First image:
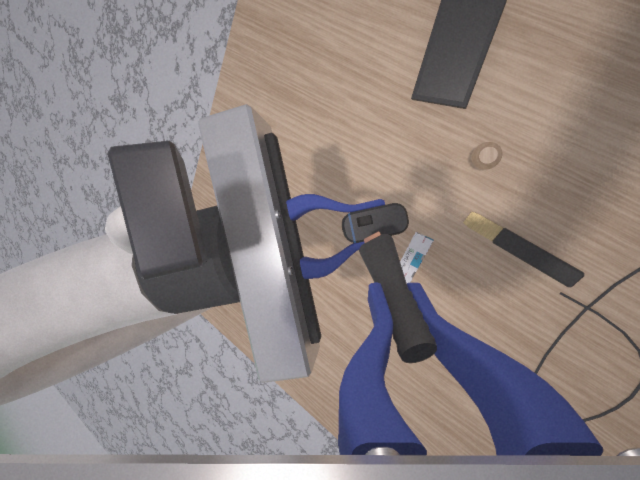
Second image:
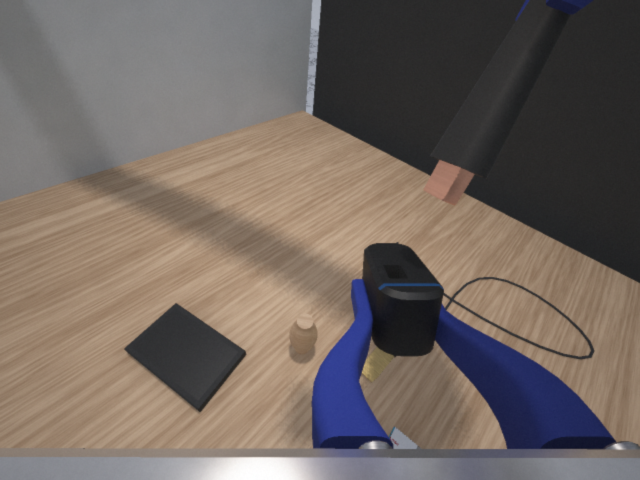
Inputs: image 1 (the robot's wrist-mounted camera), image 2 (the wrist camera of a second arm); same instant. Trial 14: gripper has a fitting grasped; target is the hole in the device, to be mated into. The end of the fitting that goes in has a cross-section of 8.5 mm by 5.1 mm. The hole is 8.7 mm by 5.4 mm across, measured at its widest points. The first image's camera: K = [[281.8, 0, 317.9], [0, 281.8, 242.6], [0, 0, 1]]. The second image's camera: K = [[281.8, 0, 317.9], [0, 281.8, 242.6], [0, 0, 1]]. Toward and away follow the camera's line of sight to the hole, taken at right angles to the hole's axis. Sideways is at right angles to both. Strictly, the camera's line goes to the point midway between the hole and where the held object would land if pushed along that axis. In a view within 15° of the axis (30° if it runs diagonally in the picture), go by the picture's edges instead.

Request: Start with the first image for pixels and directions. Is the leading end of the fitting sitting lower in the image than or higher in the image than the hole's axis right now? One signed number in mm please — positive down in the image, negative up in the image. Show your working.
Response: Tip at [373, 239], hole at [364, 220]
Gap along the axis ≈ 21.7 mm
Pushed straight in, it lands at [368, 237]
Its miss has a component of 16.3 px down in the image
Scale that way ≈ 1.77 px/mm
Offset = 16.3 / 1.77 = 9.2 mm
Final answer: 9.2

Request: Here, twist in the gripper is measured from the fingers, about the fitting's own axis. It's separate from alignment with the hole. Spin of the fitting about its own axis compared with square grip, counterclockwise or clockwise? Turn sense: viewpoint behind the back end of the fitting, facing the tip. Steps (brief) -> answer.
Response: Across its tip, its midline runs from [366, 243] to [380, 235]
Square in the fingers, that would run from [365, 239] to [381, 239]
So it's rolled about 30° counterclockwise
Final answer: Counterclockwise

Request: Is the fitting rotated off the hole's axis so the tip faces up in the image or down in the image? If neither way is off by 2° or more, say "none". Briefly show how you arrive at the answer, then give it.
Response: Tip at [373, 239]
50 mm back along its center line: [398, 302]
If it were straight, that would be at [394, 248]
The difference has a component of 56.9 px down in the image
At about 3.09 px/mm, that's 56.9 / 3.09 = 18.4 mm
Its back end leans asin(18.4 / 50) = 22° that way, so its tip points up in the image
Final answer: Up

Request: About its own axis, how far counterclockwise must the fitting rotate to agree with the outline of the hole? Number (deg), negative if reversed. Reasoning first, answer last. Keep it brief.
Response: Across its tip, its midline runs from [366, 243] to [380, 235]
Matched to the hole, that would run from [365, 240] to [381, 237]
So it's rolled about 18° counterclockwise
Final answer: -18

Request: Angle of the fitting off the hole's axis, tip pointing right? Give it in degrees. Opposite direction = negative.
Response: -3

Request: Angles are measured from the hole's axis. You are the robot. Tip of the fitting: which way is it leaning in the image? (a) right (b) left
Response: b
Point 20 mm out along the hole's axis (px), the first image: [368, 220]
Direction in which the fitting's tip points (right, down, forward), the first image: [0.01, -0.43, 0.90]
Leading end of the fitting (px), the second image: [438, 197]
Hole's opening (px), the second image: [395, 271]
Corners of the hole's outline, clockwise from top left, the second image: [382, 264], [400, 264], [408, 278], [389, 278]
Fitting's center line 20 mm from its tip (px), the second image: [482, 121]
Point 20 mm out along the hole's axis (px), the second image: [402, 204]
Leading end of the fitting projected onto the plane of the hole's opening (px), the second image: [427, 271]

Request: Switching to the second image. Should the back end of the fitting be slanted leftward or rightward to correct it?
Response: It should be slanted leftward.

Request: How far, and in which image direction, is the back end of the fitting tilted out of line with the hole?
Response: 21° to the right
